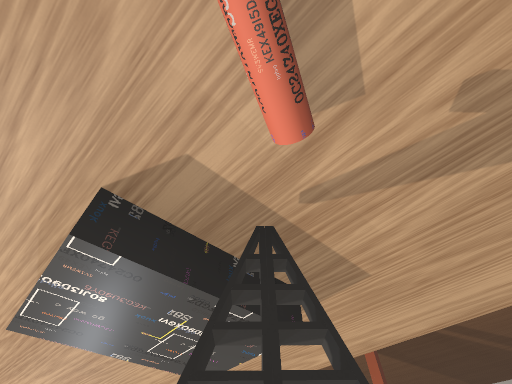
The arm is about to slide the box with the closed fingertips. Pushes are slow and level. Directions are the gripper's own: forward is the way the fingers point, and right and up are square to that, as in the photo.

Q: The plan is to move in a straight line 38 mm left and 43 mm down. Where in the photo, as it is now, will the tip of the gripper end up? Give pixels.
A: [193, 284]

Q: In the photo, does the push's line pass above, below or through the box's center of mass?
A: Through it

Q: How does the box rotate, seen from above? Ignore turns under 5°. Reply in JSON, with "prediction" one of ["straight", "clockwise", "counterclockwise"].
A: {"prediction": "straight"}
